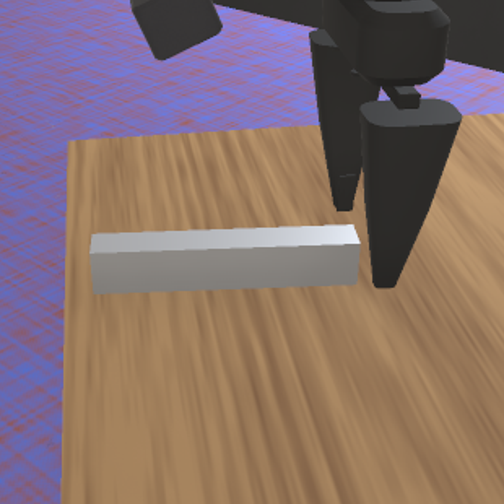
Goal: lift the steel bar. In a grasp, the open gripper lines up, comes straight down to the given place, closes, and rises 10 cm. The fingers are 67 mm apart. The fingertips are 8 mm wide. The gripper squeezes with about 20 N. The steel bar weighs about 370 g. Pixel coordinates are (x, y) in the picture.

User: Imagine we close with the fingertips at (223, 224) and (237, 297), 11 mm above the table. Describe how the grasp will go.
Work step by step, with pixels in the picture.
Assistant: Way in: clear.
The fingers overlap it by 10 mm from their tips.
Width at the pads: 18 mm
Once gripped, the pads press on it head-on.
Weight: about 370 g
Center of mass: (223, 259), 3 mm horizontally from the middle of where it's gripped
The pads can hold that.
Answer: It's held firmly, and lifts cleanly.
